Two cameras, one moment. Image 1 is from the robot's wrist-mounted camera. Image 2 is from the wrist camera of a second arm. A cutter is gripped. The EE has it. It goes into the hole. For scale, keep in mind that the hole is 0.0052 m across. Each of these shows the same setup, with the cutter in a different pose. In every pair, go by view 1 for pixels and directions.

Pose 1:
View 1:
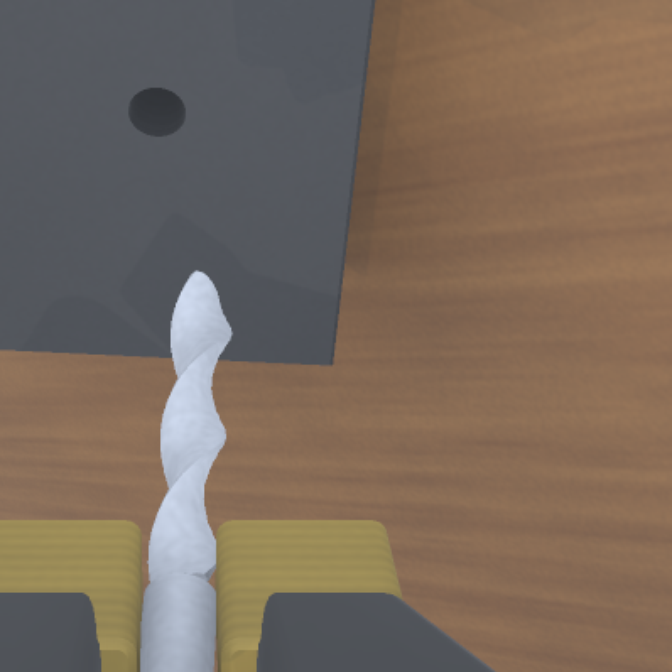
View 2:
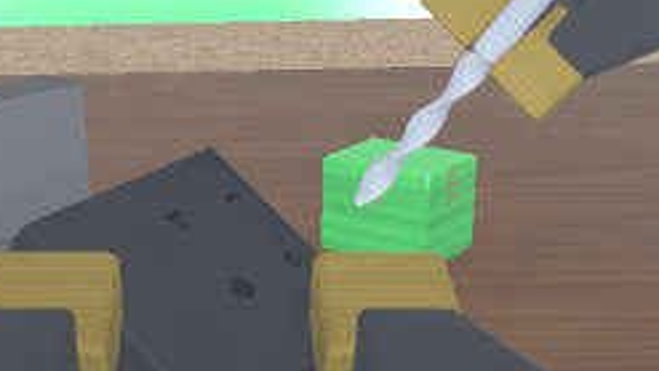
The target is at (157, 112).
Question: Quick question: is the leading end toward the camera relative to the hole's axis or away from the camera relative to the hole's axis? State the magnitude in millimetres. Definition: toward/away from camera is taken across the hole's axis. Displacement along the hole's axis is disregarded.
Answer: Toward, 3.6 mm

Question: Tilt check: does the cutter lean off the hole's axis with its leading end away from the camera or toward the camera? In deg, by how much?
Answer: Away, 6°

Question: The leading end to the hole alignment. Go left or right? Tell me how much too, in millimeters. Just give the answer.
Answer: Left, 5.3 mm

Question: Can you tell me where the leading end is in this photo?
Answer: (204, 295)

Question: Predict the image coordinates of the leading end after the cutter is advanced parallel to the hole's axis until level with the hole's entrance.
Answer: (219, 83)

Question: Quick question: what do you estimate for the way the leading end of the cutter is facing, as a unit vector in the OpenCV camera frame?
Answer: [0.06, -0.71, 0.70]

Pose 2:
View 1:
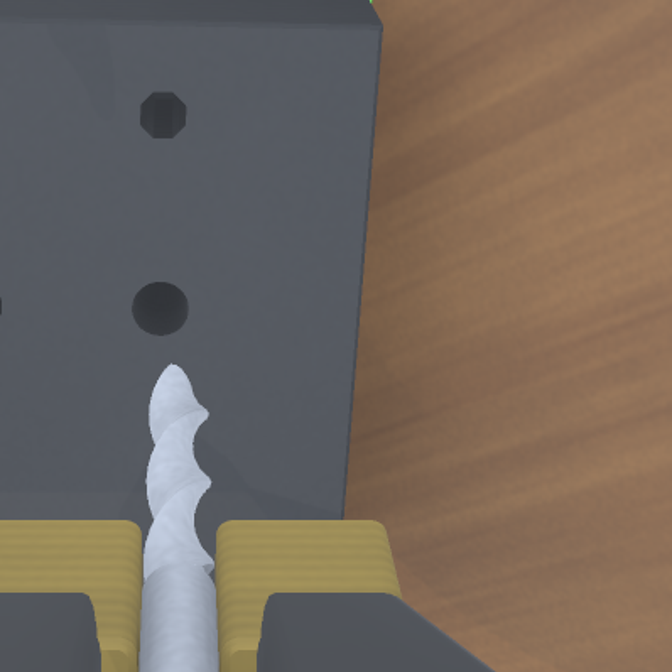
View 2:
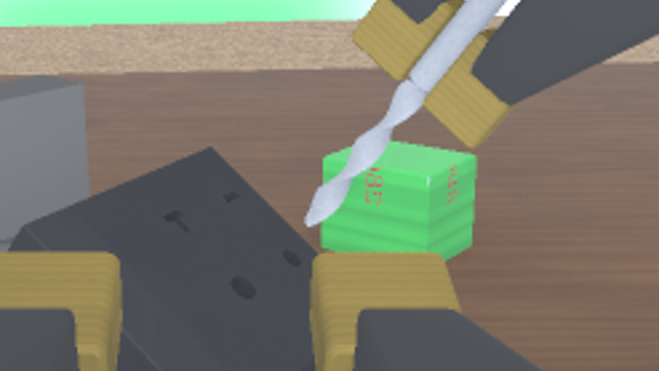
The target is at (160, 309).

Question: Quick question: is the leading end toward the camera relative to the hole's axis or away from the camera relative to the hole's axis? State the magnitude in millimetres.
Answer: Toward, 0.6 mm

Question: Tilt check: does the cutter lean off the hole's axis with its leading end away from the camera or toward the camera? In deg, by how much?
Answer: 0°

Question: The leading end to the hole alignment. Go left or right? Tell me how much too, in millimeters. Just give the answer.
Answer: Left, 1.7 mm

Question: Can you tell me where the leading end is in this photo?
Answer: (178, 389)

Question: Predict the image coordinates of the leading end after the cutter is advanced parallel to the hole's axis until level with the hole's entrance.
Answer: (178, 302)

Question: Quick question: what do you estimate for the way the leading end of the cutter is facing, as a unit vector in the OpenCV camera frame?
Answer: [0.00, -0.49, 0.87]

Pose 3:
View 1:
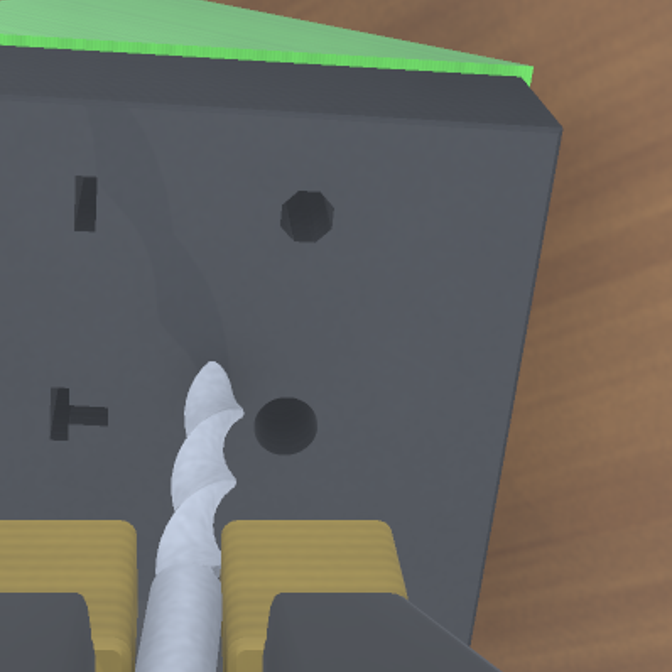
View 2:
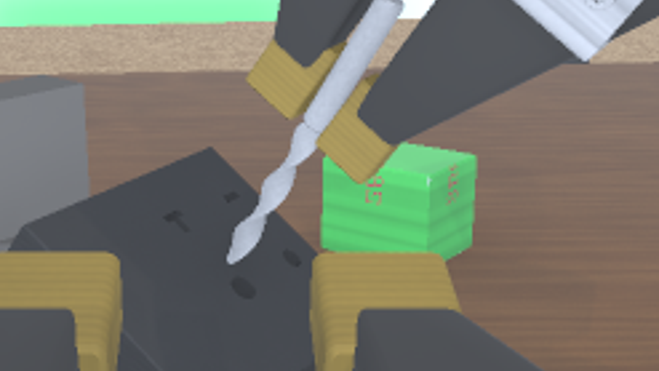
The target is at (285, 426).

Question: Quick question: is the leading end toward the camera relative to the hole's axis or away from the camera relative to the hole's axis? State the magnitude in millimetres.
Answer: Toward, 4.4 mm

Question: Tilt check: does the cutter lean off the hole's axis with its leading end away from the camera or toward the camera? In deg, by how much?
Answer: 0°

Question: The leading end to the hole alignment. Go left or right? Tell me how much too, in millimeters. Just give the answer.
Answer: Right, 5.1 mm

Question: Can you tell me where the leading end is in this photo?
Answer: (218, 386)

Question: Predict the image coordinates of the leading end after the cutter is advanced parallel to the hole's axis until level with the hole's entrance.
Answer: (217, 384)

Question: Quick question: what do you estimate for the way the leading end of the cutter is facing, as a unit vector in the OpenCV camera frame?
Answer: [0.08, -0.50, 0.86]

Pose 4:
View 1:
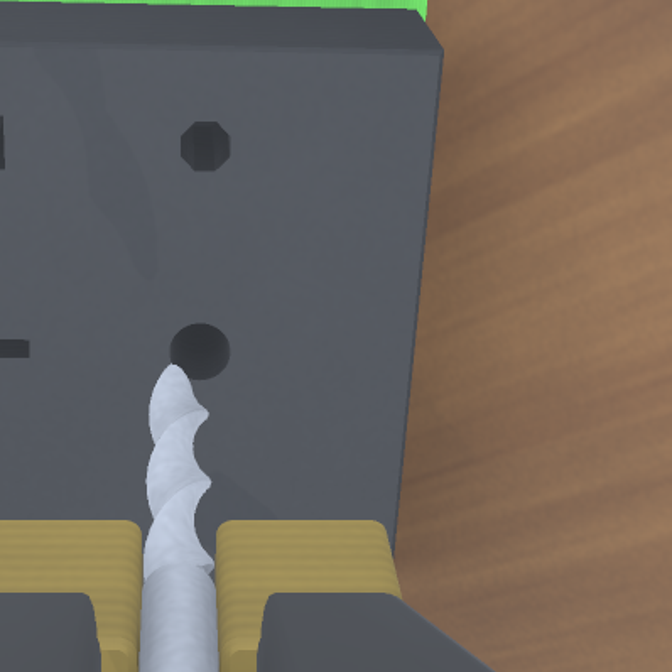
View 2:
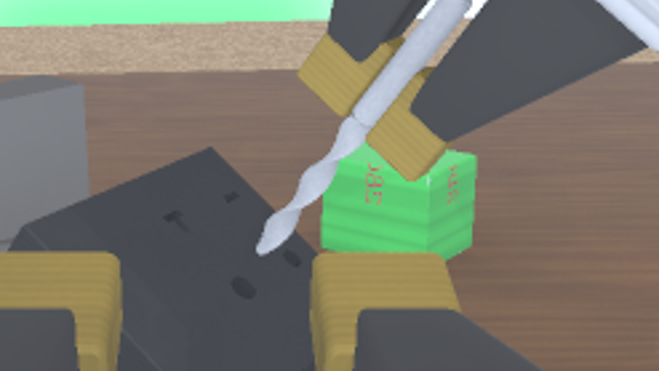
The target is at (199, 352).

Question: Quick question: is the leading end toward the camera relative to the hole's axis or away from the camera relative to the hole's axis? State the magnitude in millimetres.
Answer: Toward, 0.4 mm

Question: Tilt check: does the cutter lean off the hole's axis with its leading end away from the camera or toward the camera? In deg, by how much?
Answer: 0°

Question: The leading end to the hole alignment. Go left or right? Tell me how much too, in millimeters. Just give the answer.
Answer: Right, 1.8 mm

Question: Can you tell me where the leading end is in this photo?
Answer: (178, 389)

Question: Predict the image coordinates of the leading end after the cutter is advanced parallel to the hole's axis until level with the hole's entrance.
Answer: (178, 348)

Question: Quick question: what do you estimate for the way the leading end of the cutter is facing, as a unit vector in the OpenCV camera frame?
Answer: [0.00, -0.49, 0.87]

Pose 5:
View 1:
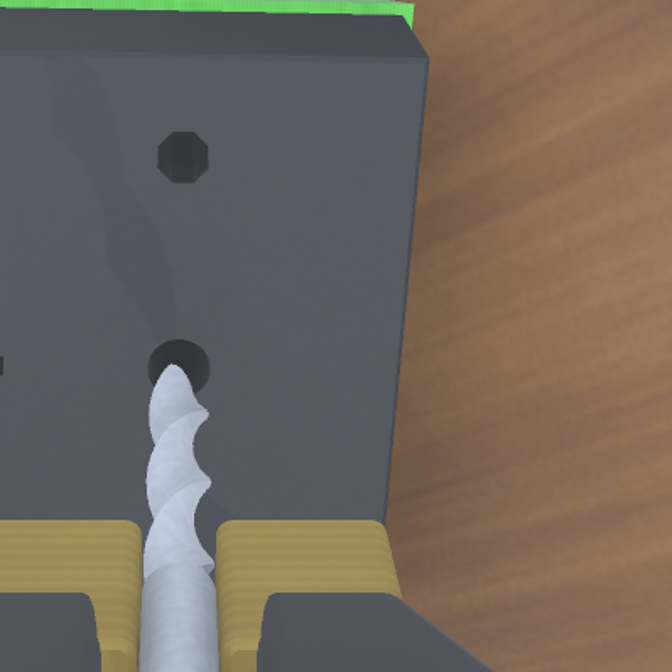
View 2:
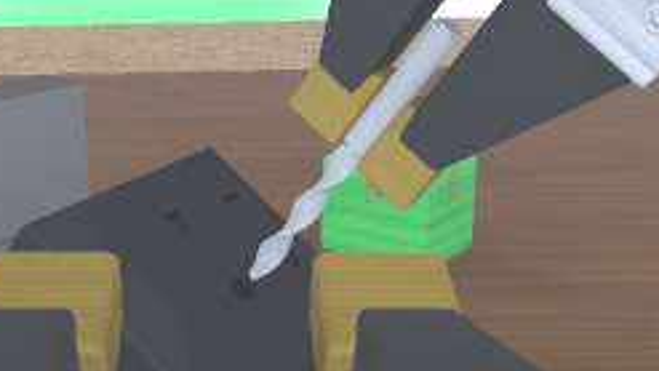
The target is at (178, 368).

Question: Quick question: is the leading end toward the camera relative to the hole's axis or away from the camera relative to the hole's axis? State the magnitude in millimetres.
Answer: 0.0 mm

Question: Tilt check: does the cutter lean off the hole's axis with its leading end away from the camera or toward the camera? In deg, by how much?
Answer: 0°

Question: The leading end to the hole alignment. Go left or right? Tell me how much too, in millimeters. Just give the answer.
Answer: 0.0 mm

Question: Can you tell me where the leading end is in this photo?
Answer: (178, 389)

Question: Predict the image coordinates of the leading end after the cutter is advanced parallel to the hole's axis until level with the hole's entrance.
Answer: (178, 368)

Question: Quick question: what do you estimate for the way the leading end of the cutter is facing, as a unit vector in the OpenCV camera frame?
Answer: [0.00, -0.49, 0.87]

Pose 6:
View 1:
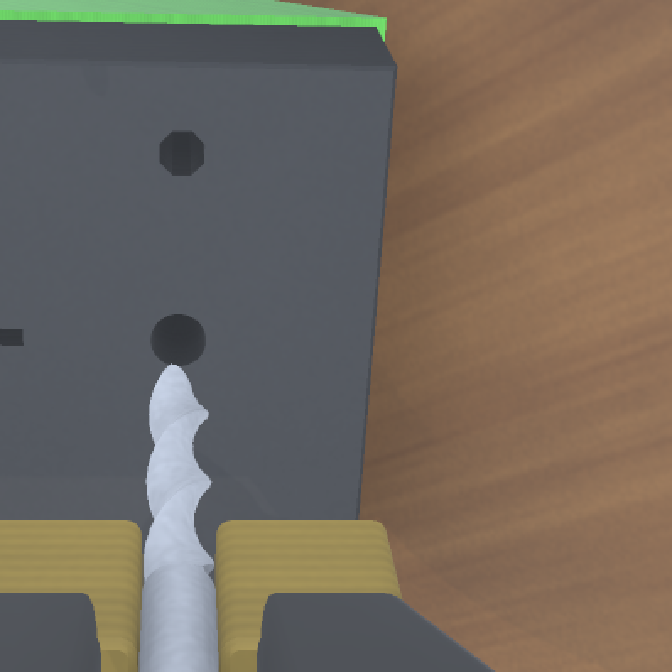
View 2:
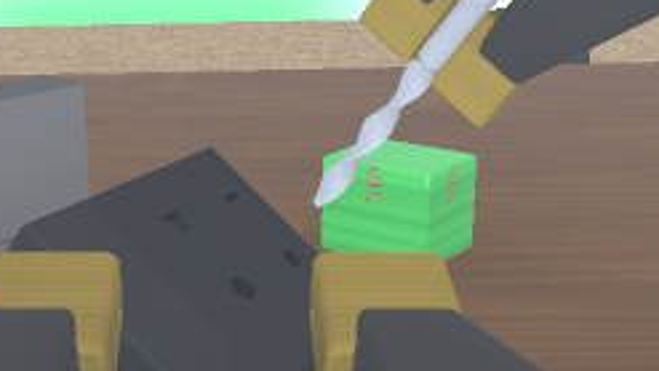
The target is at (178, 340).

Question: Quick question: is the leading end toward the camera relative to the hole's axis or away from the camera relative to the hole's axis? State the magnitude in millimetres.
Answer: Toward, 4.4 mm

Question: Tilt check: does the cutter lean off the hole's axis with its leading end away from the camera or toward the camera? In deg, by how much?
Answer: 0°

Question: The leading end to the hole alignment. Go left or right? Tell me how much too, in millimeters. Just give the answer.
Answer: Left, 0.1 mm

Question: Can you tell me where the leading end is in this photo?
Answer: (178, 389)

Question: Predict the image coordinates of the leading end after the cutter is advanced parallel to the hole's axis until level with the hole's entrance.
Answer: (178, 296)

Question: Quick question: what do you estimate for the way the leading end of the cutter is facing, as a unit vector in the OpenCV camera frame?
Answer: [0.00, -0.49, 0.87]
